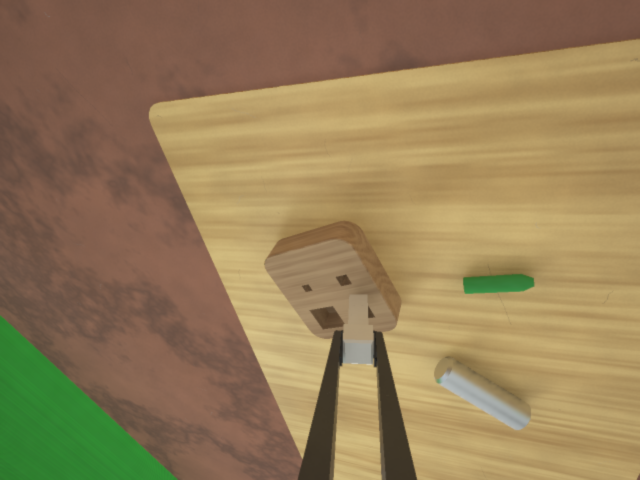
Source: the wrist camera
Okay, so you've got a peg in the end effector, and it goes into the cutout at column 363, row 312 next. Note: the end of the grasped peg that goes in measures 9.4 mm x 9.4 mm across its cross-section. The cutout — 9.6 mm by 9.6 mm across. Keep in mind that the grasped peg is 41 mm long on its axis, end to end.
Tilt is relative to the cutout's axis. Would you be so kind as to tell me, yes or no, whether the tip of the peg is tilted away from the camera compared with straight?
Yes

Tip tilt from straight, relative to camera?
16.1° away from the camera.

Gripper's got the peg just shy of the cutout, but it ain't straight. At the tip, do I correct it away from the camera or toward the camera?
Toward

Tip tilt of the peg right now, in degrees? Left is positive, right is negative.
+10.1°

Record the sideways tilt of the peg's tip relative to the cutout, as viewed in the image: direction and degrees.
Left, 10.1°

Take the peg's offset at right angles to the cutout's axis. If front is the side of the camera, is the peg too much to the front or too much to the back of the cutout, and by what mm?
Too much to the front, 9.0 mm.

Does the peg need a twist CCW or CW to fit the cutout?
It needs a 25.8° twist CCW.

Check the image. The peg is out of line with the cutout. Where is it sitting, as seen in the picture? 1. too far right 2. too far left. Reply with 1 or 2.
2

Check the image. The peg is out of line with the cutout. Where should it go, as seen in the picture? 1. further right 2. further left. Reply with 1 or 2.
1
